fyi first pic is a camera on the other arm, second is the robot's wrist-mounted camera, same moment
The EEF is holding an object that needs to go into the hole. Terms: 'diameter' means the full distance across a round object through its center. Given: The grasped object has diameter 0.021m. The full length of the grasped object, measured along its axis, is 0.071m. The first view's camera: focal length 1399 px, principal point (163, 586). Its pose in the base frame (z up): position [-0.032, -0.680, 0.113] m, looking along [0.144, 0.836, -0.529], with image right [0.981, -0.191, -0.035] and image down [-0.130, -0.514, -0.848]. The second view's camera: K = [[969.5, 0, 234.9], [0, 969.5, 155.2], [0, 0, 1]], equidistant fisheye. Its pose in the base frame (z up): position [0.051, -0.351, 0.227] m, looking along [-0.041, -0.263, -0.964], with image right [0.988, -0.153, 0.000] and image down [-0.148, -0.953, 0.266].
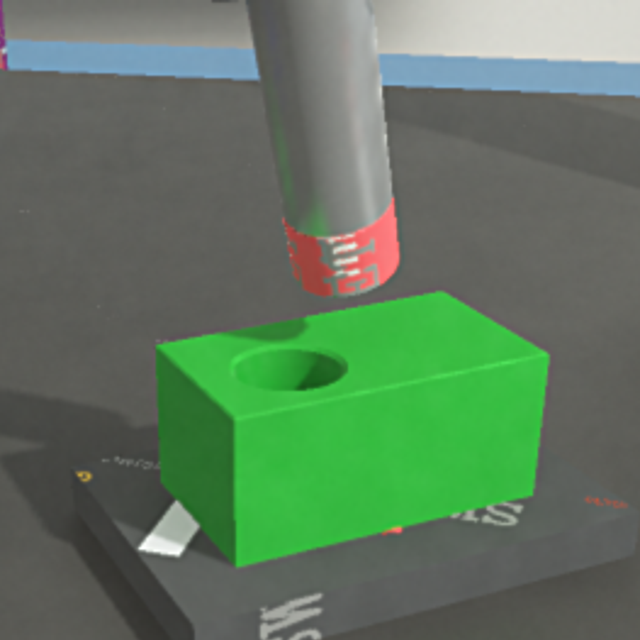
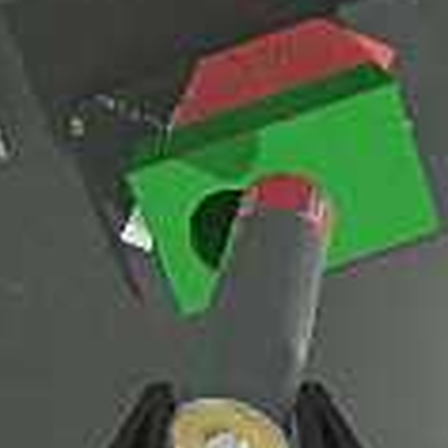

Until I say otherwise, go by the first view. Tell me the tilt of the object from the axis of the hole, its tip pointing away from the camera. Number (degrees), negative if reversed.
18

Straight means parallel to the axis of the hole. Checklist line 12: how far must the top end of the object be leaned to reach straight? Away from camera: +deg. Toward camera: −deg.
18°

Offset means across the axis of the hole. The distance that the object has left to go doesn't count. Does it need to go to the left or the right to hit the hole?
left

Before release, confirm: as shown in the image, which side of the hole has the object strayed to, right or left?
Right

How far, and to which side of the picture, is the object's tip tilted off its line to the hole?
8° to the right

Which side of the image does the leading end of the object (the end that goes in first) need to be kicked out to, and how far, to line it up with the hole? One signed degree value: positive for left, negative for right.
8°

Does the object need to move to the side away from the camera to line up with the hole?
No
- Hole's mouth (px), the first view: (288, 366)
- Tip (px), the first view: (345, 264)
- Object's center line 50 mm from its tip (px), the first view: (312, 28)
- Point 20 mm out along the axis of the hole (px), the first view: (289, 268)
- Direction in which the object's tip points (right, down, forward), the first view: [0.21, 0.64, 0.74]
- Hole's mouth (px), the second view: (232, 232)
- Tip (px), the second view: (286, 209)
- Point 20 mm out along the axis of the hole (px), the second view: (231, 262)
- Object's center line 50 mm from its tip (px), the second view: (247, 363)
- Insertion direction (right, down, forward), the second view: [0.00, -0.27, 0.96]
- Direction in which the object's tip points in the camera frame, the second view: [0.19, -0.52, 0.83]
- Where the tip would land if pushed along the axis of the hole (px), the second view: (283, 188)
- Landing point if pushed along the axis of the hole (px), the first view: (342, 341)
